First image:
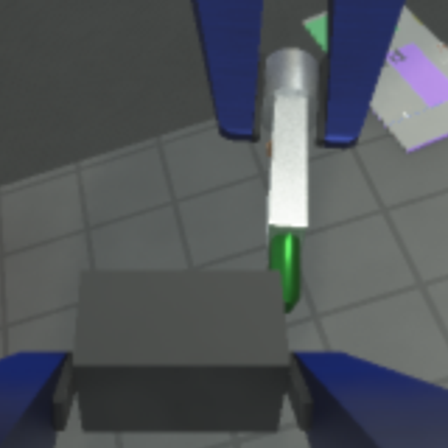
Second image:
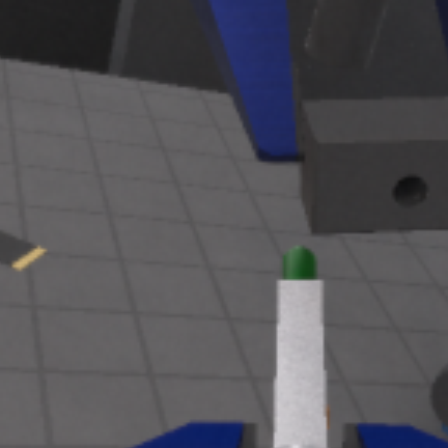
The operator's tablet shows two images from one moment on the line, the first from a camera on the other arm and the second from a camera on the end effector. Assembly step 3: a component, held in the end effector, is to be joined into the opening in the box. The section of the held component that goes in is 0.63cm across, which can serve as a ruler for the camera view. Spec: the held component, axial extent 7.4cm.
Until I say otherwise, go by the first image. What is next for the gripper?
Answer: Tilt the component's back end 6 degrees to the left and 4 degrees nearer to the camera, pivoting on its tip. Move the component 20.9 mm to the left and 10.5 mm nearer to the camera. Then slide it straight in.
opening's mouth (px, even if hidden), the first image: (165, 307)
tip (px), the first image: (283, 307)
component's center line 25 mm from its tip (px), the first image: (286, 213)
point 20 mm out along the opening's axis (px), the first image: (165, 220)
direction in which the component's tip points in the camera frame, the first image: [-0.11, 0.71, -0.70]
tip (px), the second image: (299, 253)
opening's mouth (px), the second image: (410, 192)
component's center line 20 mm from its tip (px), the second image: (299, 317)
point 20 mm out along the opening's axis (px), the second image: (435, 243)
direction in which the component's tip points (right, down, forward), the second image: [-0.01, -0.58, 0.81]
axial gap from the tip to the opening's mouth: 6.3 mm
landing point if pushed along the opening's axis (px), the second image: (295, 237)
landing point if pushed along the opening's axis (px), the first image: (286, 336)
